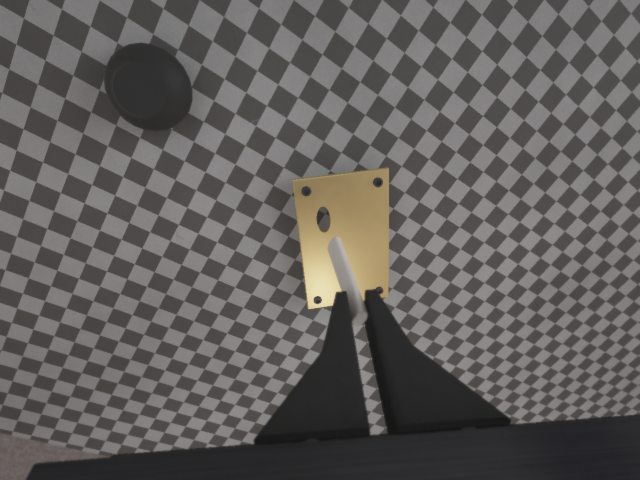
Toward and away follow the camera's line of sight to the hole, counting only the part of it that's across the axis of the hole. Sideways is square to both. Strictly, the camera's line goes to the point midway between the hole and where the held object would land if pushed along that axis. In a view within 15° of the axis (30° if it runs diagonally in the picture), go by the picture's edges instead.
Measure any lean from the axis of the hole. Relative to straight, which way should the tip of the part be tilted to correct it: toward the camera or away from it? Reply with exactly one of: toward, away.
away
